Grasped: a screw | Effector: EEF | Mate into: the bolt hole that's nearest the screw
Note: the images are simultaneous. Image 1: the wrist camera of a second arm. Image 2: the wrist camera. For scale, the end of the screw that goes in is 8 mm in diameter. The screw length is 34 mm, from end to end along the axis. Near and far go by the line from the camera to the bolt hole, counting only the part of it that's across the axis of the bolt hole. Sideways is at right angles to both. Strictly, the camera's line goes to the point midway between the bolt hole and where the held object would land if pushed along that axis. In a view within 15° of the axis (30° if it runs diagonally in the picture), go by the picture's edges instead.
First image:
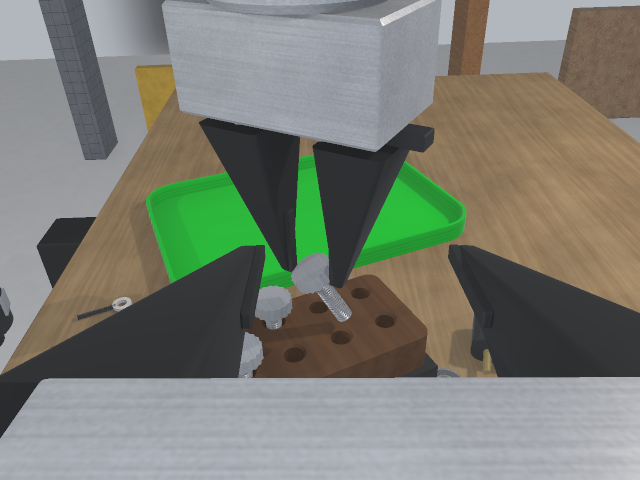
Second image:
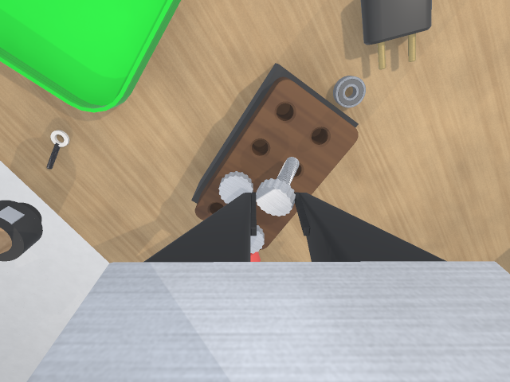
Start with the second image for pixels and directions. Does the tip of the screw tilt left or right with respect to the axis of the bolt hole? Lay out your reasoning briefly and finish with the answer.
Tip at (292, 162)
30 mm back along its center line: (275, 196)
If it were straight, that would be at (300, 184)
The difference has a component of 28.2 px left
At about 2.09 px/mm, that's 28.2 / 2.09 = 13.5 mm
Its rear end leans asin(13.5 / 30) = 27° that way, so its tip points right
Answer: right

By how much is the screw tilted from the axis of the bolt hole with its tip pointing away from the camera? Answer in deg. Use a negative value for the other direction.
-8

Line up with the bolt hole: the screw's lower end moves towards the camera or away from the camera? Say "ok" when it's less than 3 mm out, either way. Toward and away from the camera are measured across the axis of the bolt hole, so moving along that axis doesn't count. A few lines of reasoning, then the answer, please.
The second image: tip at (292, 162), bolt hole at (294, 170)
The first image: tip at (344, 315), bolt hole at (340, 335)
Let g be the gap along the axis, d the offset away from the second image's camera, and s the offset to the right in the second image
s ≈ 0.9 mm
In the second image it looks -4.6 mm out along the axis: 0.39 g + 0.92 d - 0.01 s = -4.6
In the first image it looks 9.5 mm out along the axis: 0.72 g - 0.68 d - 0.09 s = 9.5
Solving: g = 6.1 mm, d = -7.6 mm
Answer: away
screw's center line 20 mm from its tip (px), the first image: (324, 288)
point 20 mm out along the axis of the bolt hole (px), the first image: (340, 303)
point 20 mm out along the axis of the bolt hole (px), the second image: (298, 184)
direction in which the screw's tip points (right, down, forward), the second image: [0.37, -0.63, 0.68]
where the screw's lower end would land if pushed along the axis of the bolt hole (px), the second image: (291, 158)
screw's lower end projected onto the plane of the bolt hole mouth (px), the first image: (344, 325)

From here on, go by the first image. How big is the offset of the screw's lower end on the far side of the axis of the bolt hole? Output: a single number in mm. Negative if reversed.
7.4

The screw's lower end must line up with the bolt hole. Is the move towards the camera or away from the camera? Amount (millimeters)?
7.4 mm towards

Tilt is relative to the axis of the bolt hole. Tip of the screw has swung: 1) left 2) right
2

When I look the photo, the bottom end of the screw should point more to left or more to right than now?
left
